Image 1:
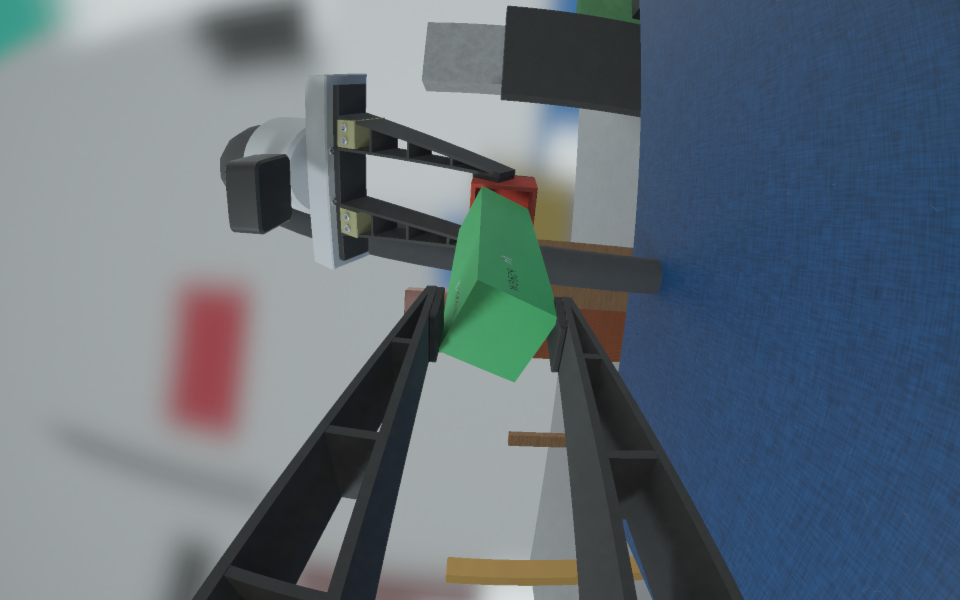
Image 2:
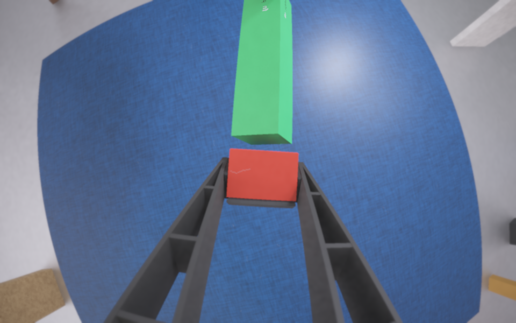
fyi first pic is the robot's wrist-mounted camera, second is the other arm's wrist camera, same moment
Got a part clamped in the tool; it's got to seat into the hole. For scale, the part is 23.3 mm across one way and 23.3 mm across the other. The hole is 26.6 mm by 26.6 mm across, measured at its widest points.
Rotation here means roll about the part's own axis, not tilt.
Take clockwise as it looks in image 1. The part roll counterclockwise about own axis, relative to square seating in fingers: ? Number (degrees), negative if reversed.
-23.3
